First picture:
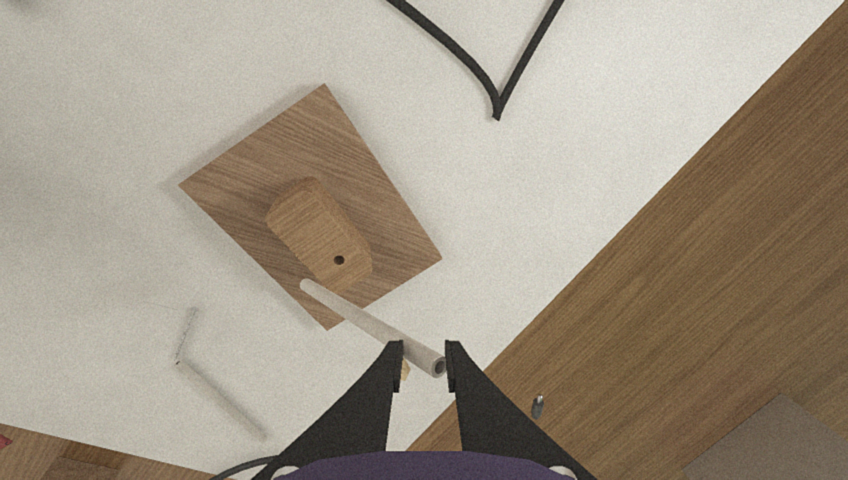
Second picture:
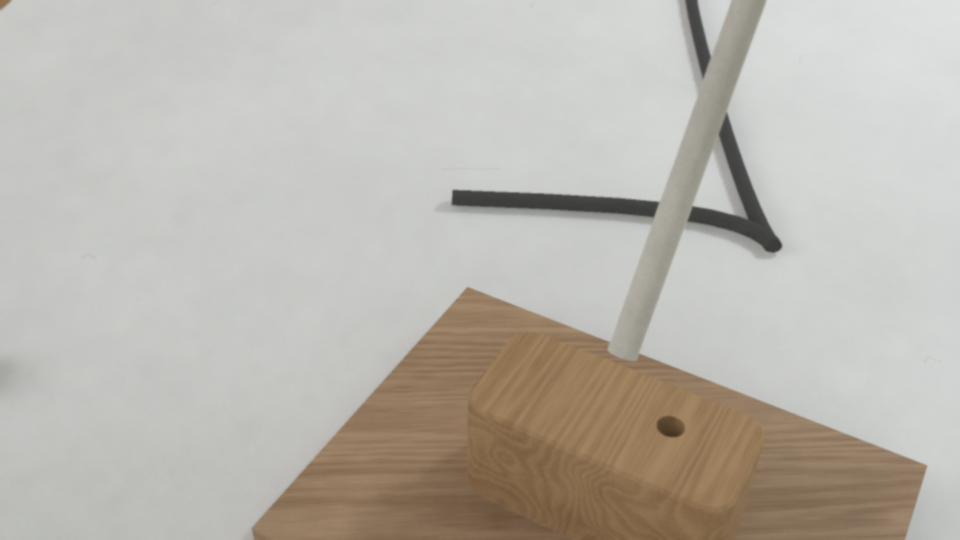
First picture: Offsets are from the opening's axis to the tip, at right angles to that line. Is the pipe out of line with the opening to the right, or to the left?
left
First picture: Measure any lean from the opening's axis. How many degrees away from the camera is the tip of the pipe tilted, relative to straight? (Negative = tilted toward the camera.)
22°
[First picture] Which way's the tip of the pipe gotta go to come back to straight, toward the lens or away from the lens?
Toward
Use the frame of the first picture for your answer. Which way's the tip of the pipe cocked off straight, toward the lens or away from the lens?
Away
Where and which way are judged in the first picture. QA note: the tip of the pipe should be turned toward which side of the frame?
Right
